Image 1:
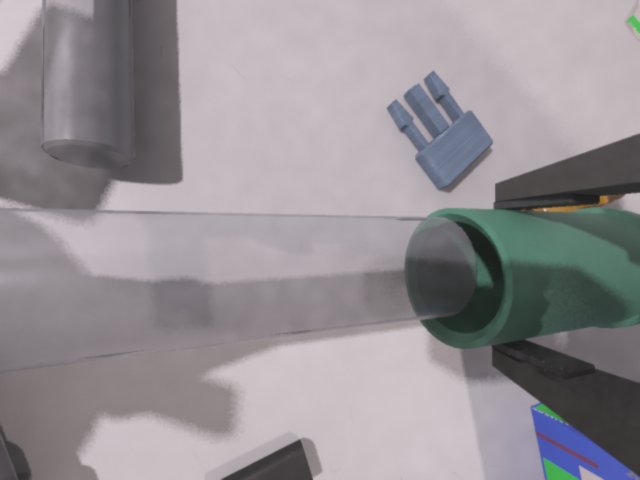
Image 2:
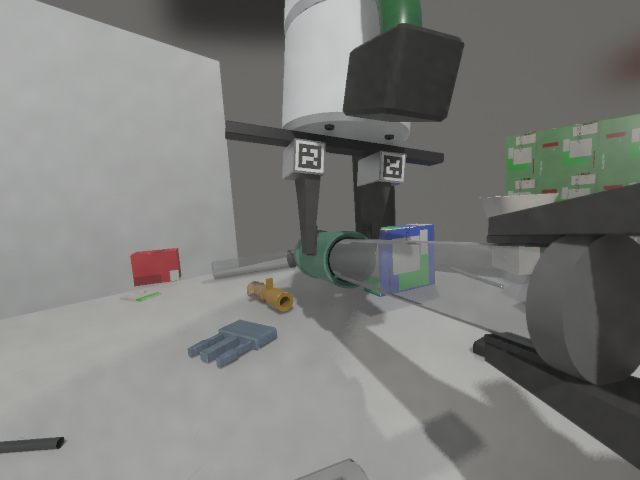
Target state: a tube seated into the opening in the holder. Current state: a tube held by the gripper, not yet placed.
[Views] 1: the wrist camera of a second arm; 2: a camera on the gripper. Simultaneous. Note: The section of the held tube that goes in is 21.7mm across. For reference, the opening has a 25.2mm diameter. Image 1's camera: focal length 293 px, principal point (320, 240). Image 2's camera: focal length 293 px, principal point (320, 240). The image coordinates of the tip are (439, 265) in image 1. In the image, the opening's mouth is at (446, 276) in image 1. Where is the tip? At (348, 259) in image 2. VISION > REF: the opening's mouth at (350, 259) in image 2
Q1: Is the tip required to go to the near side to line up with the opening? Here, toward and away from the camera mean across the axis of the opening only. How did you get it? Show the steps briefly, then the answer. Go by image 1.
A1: Image 1: tip at (439, 265), opening at (446, 276)
Image 2: tip at (348, 259), opening at (350, 259)
Let g be the gap along the axis, d the offset away from image 1's camera, and s the offset downward in image 1
s ≈ -2.5 mm
In image 1 it looks 1.2 mm out along the axis: 0.73 g + 0.69 d + 0.02 s = 1.2
In image 2 it looks 0.0 mm across the axis (down is positive): 0.95 d - 0.32 s = 0.0
Solving: g = 2.5 mm, d = -0.8 mm
Answer: no
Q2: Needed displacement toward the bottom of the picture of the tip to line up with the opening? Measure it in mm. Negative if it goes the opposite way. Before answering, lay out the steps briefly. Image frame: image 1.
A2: Tip at (439, 265), opening at (446, 276)
Gap along the axis ≈ 2.5 mm
Pushed straight in, it lands at (448, 265)
Its miss has a component of 11.1 px toward the top of the picture
Scale that way ≈ 4.47 px/mm
Offset = 11.1 / 4.47 = 2.5 mm
Answer: 2.5
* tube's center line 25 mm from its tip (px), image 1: (336, 271)
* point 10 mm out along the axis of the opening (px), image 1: (410, 279)
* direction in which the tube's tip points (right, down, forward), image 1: [0.94, -0.01, 0.34]
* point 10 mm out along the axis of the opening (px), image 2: (358, 261)
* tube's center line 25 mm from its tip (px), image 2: (371, 263)
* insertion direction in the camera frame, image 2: [-0.32, -0.01, 0.95]
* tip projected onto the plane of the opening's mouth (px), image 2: (346, 259)
